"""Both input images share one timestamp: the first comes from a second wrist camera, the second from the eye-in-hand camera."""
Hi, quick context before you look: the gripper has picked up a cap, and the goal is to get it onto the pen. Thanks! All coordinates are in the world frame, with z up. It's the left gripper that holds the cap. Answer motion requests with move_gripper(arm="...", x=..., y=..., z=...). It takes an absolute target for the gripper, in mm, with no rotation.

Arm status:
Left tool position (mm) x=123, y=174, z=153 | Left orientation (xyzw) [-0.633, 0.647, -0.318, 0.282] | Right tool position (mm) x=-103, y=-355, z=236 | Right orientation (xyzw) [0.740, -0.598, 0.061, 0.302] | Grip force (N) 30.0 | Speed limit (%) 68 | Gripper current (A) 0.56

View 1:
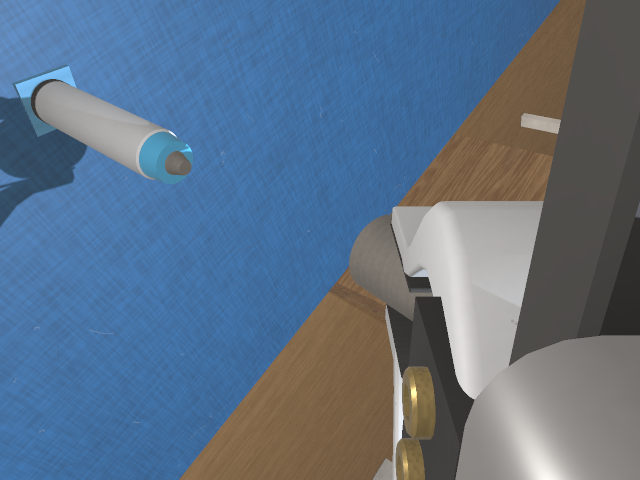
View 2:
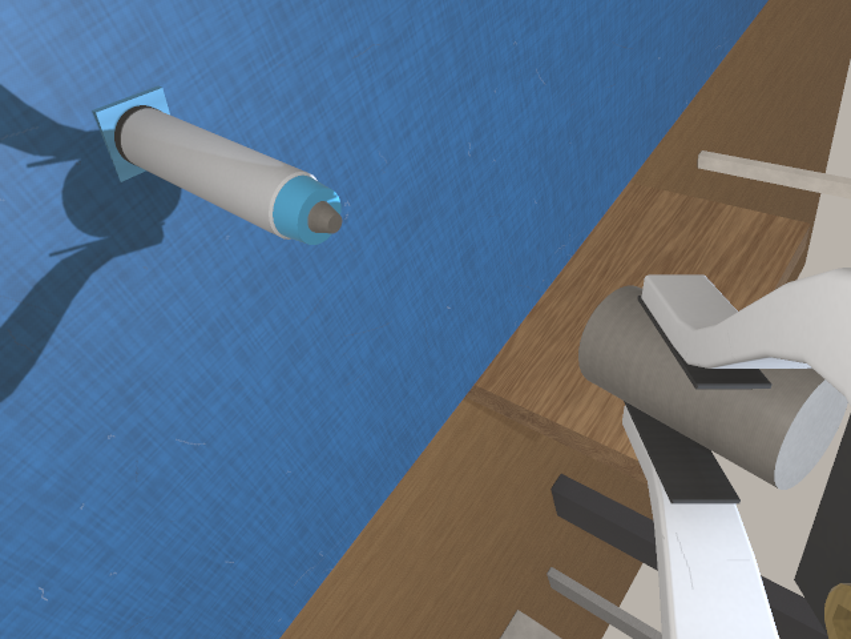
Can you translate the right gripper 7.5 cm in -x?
move_gripper(arm="right", x=-178, y=-355, z=236)
